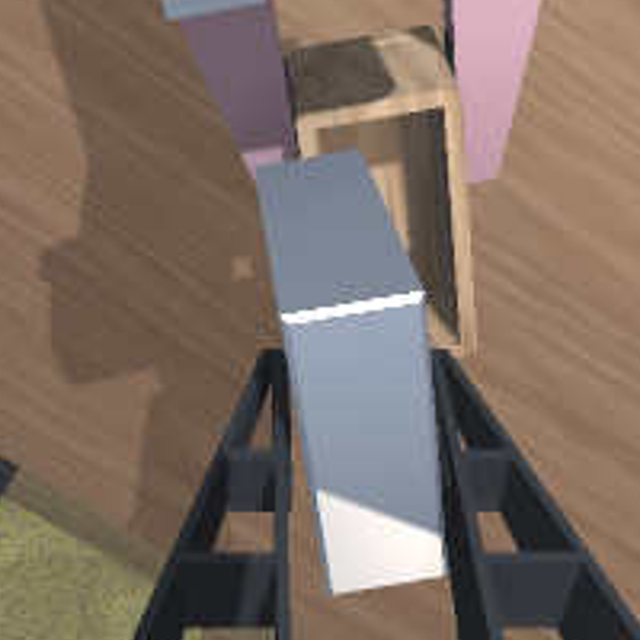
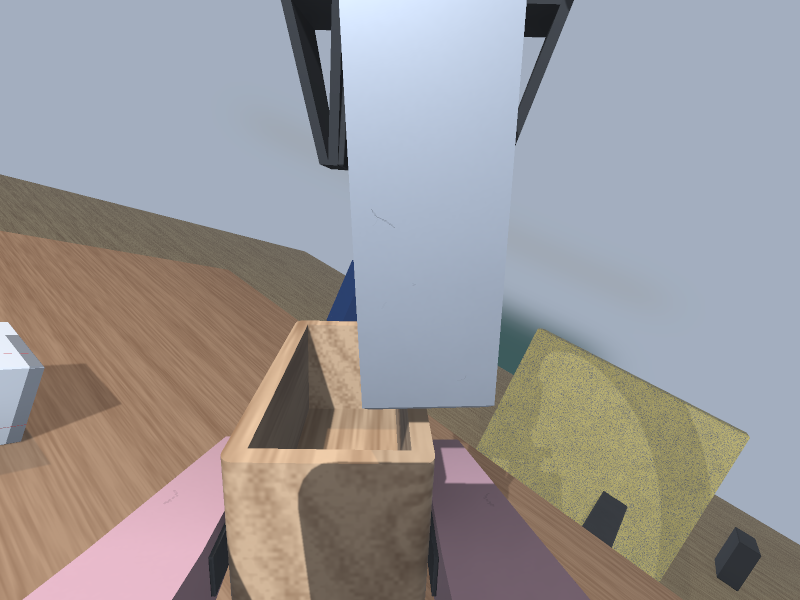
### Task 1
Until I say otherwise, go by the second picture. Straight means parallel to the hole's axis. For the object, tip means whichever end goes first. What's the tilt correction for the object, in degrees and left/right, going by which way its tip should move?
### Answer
3° left
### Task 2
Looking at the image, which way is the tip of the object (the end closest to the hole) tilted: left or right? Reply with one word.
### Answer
right
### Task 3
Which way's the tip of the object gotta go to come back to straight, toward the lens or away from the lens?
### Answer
Toward
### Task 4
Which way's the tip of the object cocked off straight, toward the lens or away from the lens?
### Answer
Away
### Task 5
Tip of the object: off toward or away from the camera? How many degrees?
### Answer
Away, 7°
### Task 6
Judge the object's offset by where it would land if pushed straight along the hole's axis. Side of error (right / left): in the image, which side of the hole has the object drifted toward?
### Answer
Right
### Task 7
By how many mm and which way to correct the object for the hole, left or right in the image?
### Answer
14.4 mm left
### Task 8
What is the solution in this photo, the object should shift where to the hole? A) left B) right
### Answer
A
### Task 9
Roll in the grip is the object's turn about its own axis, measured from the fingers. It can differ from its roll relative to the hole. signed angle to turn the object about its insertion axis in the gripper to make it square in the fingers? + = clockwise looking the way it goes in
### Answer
+9°
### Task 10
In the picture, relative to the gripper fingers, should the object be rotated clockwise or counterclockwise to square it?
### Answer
It should be rotated clockwise.
